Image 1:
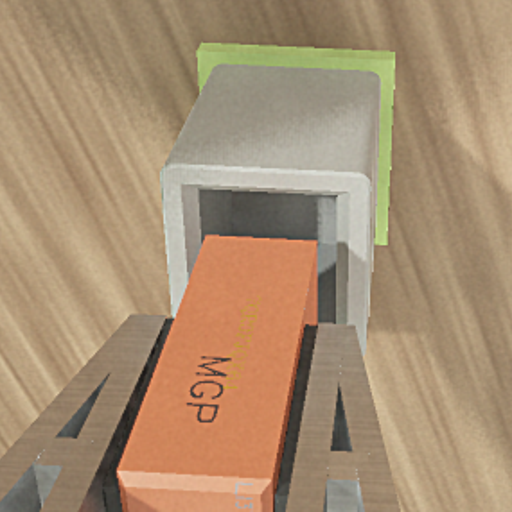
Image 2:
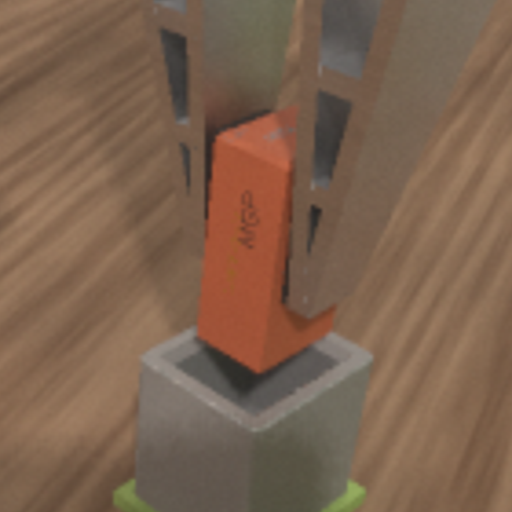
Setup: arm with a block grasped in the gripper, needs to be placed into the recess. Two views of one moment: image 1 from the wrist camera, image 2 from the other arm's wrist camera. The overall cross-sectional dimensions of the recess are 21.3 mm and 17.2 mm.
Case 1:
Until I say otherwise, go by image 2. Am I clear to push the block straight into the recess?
Yes. It's lined up and straight, so slide it straight in.
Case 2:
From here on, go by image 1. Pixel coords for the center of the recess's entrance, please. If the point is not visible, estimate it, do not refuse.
[267, 269]
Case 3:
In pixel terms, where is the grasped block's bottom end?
[264, 290]
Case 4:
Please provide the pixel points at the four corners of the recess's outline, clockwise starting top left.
[194, 195], [336, 202], [334, 337], [204, 331]
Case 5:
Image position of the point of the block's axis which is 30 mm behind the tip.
[211, 498]
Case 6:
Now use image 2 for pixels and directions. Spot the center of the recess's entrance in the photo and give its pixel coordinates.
[257, 355]
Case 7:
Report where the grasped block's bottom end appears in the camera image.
[263, 338]
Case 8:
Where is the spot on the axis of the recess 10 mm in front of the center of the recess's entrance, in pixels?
[264, 302]
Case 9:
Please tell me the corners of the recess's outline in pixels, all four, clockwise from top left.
[173, 356], [261, 308], [341, 353], [254, 407]
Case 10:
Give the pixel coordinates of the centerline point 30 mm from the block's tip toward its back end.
[287, 166]
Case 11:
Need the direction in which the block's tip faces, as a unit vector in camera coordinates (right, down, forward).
[-0.05, 0.81, 0.59]
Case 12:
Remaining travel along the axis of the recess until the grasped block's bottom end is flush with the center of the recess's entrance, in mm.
2.8 mm
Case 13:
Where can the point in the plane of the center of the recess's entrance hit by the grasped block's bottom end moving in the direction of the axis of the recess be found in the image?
[261, 352]
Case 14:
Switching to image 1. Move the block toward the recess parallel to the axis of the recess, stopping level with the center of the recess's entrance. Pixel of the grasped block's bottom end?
[268, 276]
